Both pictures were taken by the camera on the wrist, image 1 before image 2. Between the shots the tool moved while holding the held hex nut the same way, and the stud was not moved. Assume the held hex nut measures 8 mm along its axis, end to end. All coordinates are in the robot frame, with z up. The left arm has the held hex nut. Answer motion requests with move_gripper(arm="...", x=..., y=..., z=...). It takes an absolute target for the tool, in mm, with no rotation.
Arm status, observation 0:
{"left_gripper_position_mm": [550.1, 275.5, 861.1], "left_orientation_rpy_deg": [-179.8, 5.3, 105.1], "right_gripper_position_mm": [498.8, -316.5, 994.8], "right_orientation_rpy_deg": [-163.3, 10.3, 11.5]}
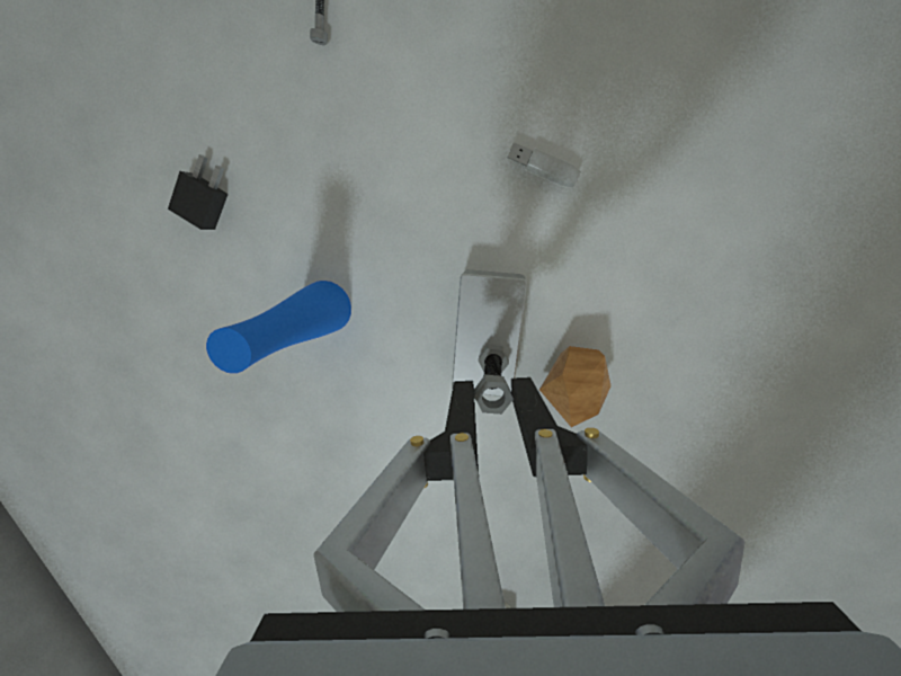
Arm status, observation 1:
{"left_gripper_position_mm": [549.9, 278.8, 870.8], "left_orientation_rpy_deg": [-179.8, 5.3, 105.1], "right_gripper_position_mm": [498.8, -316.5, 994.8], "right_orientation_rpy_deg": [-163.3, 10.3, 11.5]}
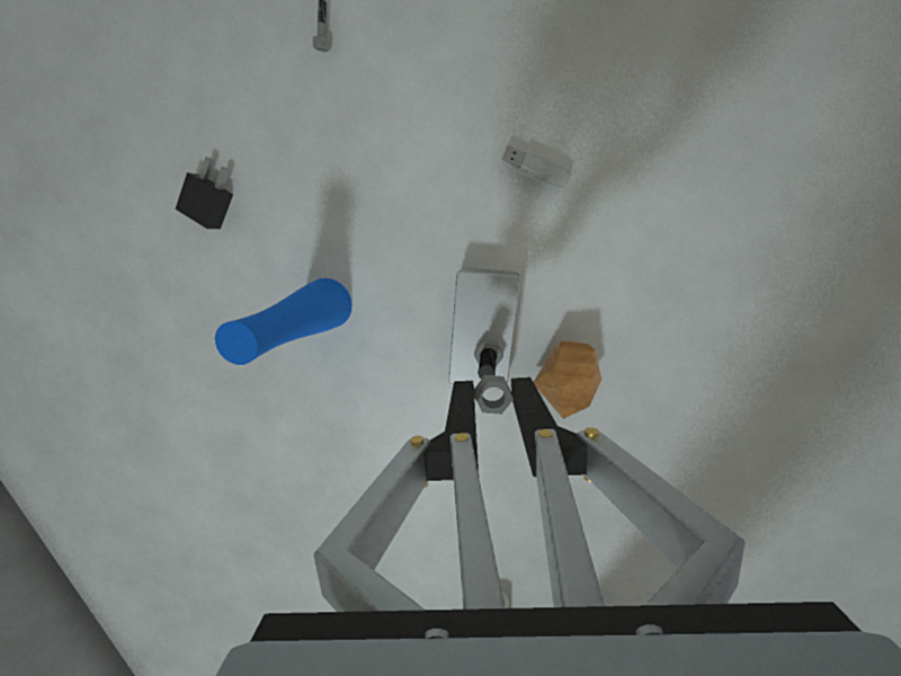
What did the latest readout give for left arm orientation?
[-179.8, 5.3, 105.1]
